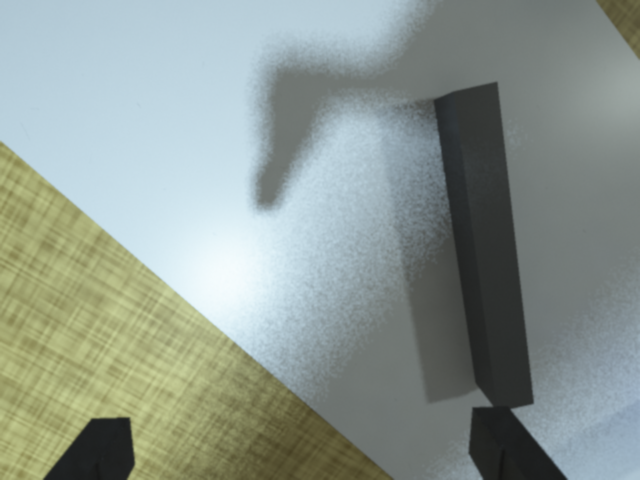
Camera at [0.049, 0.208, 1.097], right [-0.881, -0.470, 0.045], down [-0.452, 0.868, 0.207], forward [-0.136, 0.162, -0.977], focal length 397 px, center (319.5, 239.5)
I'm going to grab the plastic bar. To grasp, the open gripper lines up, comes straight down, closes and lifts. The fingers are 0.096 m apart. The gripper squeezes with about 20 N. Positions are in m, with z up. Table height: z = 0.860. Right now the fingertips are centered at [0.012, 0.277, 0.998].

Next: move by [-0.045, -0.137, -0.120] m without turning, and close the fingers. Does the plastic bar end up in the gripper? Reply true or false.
true

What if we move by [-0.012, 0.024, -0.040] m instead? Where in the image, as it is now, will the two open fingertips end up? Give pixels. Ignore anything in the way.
[180, 427] and [421, 420]

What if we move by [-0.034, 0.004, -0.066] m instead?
[260, 376] and [467, 371]

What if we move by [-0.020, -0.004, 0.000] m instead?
[203, 456] and [532, 445]

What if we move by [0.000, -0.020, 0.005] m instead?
[155, 394] and [516, 384]

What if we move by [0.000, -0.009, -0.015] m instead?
[164, 384] and [466, 376]

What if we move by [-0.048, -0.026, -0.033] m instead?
[322, 372] and [575, 366]

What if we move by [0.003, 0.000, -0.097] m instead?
[206, 307] and [389, 303]

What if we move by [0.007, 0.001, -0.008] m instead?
[121, 416] and [438, 407]
